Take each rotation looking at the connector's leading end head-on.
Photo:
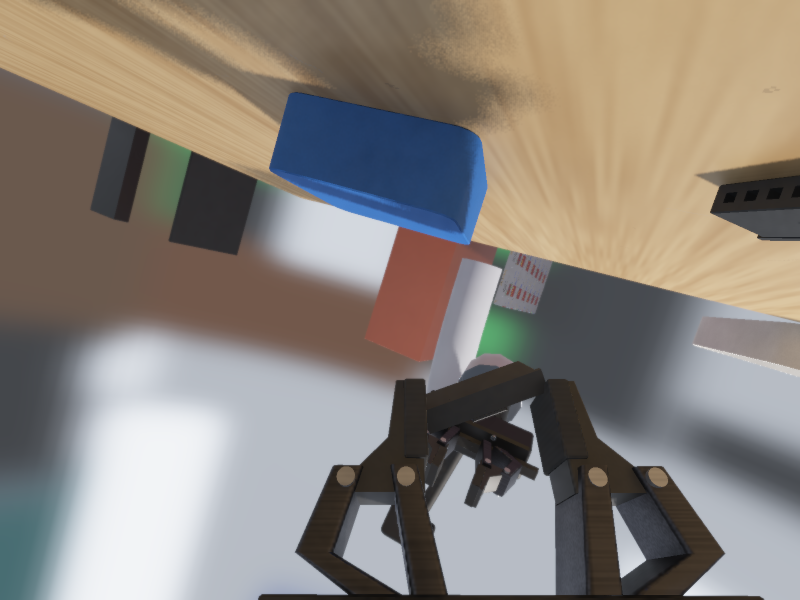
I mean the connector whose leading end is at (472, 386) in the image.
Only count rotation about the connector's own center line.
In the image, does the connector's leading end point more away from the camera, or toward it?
Away
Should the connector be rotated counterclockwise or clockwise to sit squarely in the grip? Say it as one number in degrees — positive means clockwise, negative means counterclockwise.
-20
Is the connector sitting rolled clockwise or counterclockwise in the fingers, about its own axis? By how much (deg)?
Clockwise, 20°
